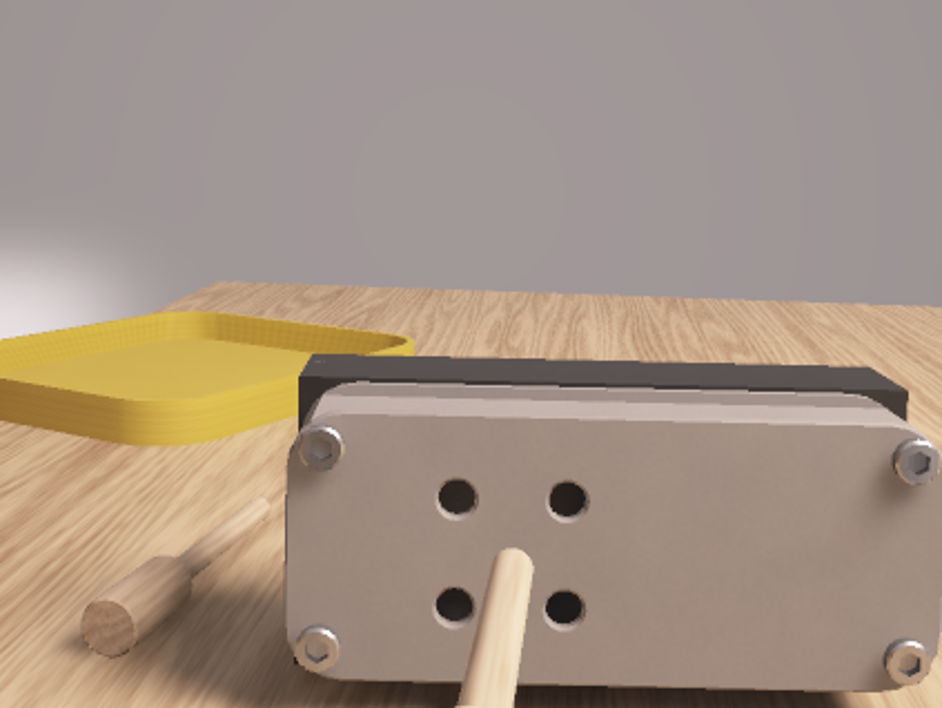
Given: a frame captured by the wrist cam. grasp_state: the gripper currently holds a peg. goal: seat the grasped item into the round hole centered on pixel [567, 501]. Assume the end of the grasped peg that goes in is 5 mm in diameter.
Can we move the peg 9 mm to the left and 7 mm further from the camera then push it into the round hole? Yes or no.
No. That move goes the wrong way. Tilt the peg's back end 6.0° to the right, pivoting on its leading end. Move the peg 9 mm to the right and 7 mm further from the camera. Then guide it straight in.
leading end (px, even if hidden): (512, 566)
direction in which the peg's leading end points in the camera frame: [0.11, -0.06, 0.99]
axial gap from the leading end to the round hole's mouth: 44 mm
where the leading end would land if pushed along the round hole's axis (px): (500, 469)
